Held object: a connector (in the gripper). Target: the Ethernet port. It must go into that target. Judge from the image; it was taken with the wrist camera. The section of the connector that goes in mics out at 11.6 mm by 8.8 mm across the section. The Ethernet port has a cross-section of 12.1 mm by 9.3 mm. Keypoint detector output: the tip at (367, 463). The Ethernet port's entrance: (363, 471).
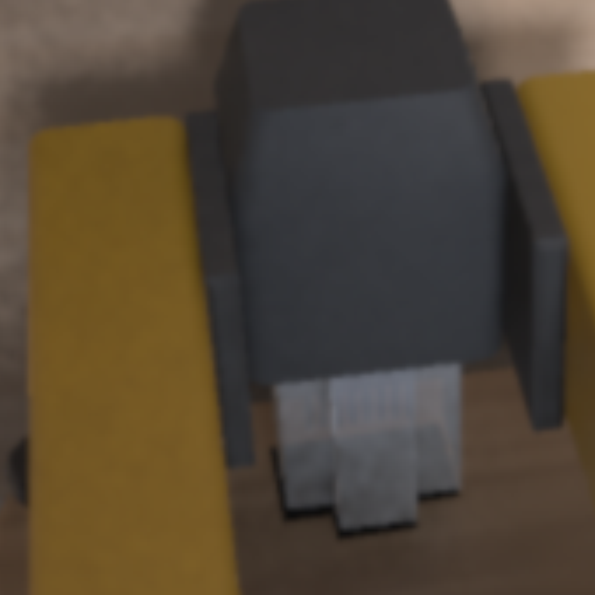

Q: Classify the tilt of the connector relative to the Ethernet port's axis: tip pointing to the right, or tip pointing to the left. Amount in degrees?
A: 0 degrees

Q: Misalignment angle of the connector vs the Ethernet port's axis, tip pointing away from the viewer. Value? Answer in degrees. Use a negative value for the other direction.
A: +2

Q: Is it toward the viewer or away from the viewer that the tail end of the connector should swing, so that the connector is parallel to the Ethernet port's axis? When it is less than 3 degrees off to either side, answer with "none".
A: none

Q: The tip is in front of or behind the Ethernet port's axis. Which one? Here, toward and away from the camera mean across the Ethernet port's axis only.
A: In front

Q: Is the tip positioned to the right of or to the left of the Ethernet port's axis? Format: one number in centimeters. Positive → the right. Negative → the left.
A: 0.0

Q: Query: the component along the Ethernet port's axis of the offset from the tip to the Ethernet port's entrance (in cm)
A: 0.1

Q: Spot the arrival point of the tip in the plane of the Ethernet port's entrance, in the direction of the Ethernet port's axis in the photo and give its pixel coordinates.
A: (367, 478)

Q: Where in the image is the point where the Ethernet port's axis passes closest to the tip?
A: (362, 456)
